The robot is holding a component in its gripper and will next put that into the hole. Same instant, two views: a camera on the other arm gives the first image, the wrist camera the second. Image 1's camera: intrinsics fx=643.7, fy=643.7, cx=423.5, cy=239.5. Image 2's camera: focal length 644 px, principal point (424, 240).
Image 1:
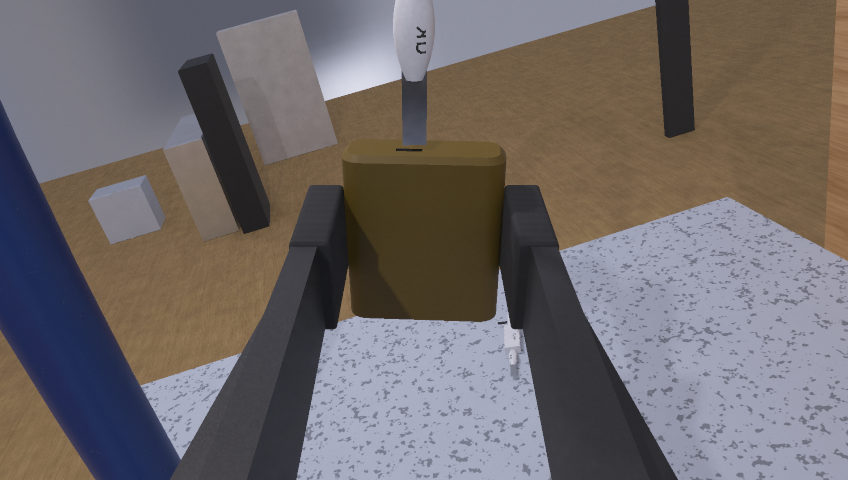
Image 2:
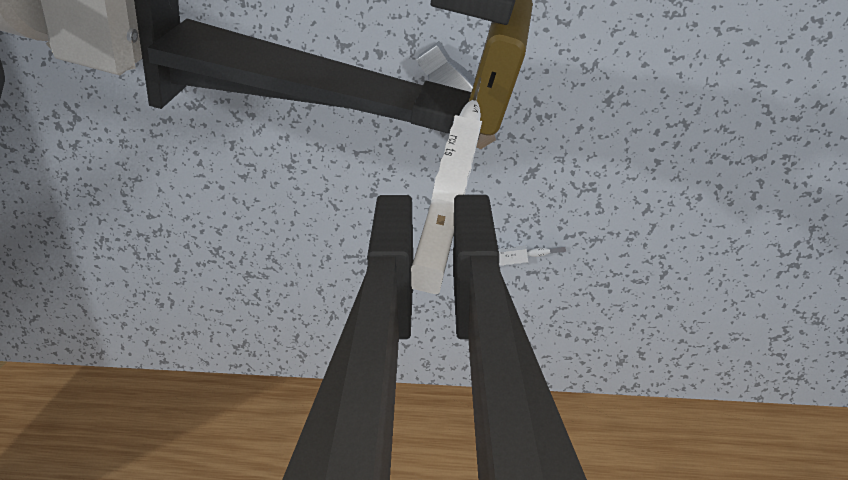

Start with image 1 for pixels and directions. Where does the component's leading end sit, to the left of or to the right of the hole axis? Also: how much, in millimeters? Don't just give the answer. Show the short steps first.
Tip at (414, 144), hole at (409, 150)
Gap along the axis ≈ 2.5 mm
Pushed straight in, it lands at (414, 156)
Its miss has a component of 5.5 px right
Scale that way ≈ 4.76 px/mm
Offset = 5.5 / 4.76 = 1.2 mm
So: 1.2 mm right

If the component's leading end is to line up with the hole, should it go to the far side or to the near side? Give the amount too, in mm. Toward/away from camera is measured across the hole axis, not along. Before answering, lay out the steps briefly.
Image 1: tip at (414, 144), hole at (409, 150)
Image 2: tip at (478, 84), hole at (491, 79)
Let g be the gap along the axis, d the offset away from image 1's camera, and s the offset to the right in image 1
s ≈ 1.2 mm
In image 1 it looks 1.1 mm out along the axis: 0.93 g + 0.36 d = 1.1
In image 2 it looks -3.6 mm across the axis (right is positive): 1.0 d = -3.6
Solving: g = 2.6 mm, d = -3.6 mm
So: 3.6 mm to the far side

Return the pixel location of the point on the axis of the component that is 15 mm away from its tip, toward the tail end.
(414, 71)

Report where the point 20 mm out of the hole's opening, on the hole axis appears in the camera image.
(408, 54)

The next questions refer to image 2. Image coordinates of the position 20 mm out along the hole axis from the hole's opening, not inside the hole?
(484, 110)

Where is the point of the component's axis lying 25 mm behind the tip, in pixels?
(468, 124)

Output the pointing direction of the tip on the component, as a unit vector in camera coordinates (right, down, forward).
[0.19, -0.64, 0.75]

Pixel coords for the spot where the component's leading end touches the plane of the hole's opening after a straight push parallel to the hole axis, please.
(479, 80)
